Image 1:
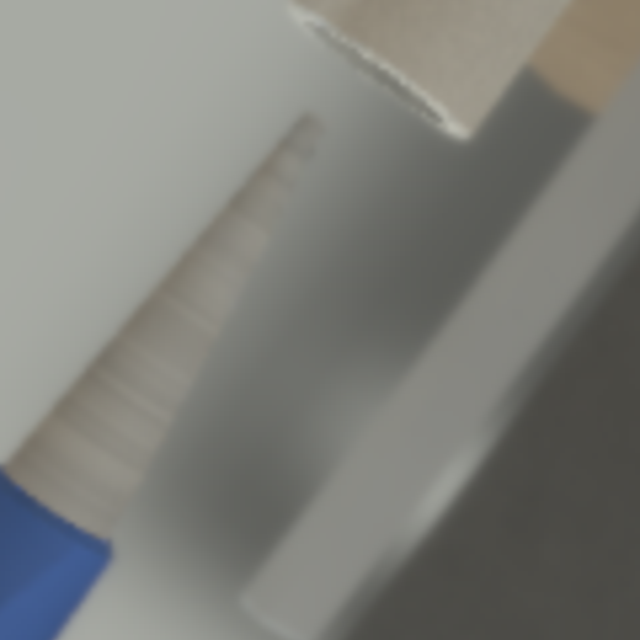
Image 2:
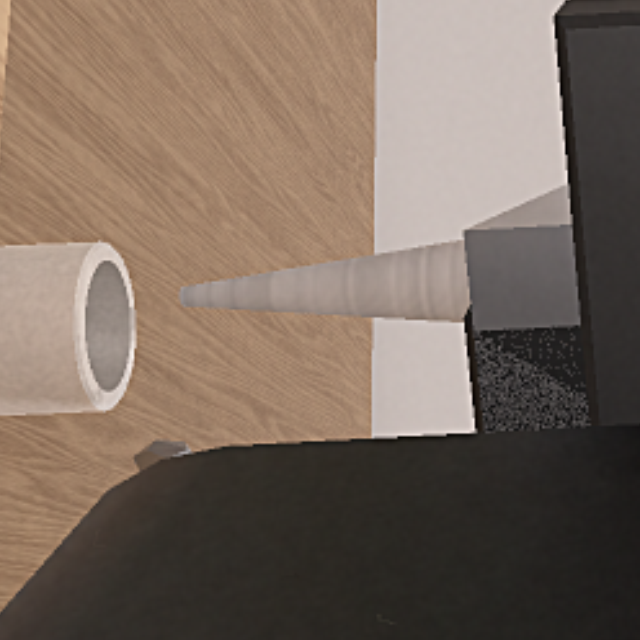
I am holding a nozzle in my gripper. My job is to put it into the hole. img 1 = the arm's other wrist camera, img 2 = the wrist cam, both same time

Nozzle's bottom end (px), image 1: [317, 117]
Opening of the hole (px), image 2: [108, 325]
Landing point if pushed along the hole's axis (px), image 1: [353, 68]
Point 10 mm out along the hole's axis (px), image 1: [301, 174]
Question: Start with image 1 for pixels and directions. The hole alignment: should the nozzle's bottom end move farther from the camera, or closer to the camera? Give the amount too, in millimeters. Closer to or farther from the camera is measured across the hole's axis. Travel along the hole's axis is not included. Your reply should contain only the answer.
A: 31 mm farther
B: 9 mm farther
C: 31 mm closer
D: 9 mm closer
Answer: D
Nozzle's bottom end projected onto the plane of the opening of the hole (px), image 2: [136, 298]
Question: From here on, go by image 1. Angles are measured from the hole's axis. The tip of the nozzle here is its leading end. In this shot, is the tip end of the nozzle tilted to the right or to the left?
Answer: It's tilted to the left.
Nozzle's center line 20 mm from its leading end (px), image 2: [362, 286]
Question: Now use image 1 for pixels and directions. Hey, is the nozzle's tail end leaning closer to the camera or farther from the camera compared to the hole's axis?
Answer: Closer
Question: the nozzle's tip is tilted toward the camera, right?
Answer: no
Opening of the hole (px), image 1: [375, 73]
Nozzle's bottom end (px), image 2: [183, 296]
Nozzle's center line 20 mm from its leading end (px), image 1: [182, 316]
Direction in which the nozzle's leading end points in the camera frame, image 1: [0.55, -0.81, -0.21]
